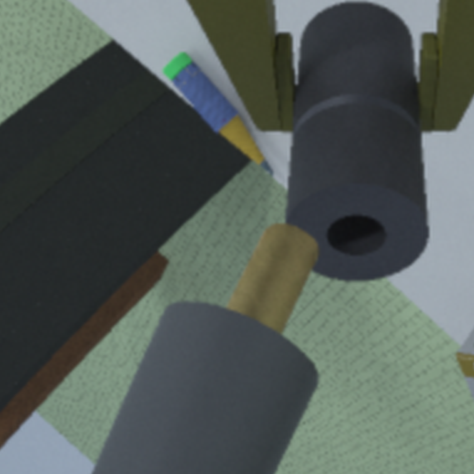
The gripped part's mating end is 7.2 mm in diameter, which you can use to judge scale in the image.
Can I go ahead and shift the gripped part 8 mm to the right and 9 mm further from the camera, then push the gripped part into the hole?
Not yet. Swing the gripped part's rear end 20 deg to the right and 9 deg nearer to the camera, pivoting on its tip. Then make that move, and push it straight in.
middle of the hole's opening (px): (356, 235)
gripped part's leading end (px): (292, 241)
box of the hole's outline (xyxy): [326, 215, 386, 255]
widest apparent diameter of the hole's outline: 60 px
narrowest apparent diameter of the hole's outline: 40 px
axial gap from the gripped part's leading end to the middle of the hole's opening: 9 mm
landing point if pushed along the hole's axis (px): (296, 187)
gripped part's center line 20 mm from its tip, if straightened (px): (284, 381)
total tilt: 22 deg
